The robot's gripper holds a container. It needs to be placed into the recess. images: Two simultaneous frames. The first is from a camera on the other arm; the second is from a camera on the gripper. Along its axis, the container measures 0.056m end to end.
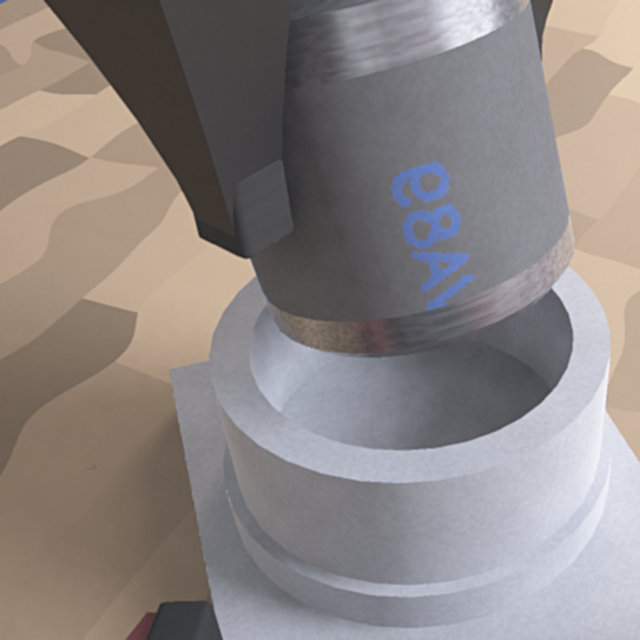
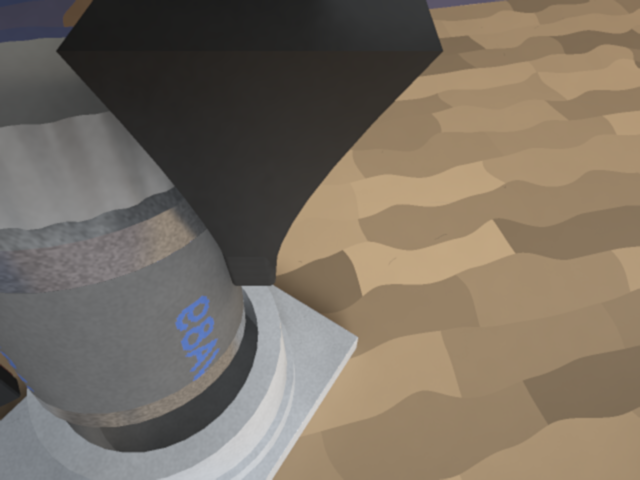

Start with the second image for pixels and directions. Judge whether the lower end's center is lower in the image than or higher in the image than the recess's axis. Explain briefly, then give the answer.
Lower end at [146, 335], recess at [159, 342]
Gap along the axis ≈ 10.2 mm
Pushed straight in, it lands at [160, 352]
Its miss has a component of 9.7 px down in the image
Scale that way ≈ 4.05 px/mm
Offset = 9.7 / 4.05 = 2.4 mm
Final answer: lower
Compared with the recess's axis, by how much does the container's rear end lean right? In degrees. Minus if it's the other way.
1
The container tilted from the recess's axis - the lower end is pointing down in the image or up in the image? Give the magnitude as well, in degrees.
16 degrees down
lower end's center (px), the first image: [427, 281]
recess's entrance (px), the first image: [413, 332]
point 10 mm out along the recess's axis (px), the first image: [410, 280]
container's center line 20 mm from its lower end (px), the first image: [390, 150]
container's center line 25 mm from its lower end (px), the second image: [112, 248]
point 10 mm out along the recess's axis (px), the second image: [145, 325]
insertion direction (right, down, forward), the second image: [0.00, 0.59, 0.81]
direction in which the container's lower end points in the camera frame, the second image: [-0.02, 0.79, 0.62]
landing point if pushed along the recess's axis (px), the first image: [430, 335]
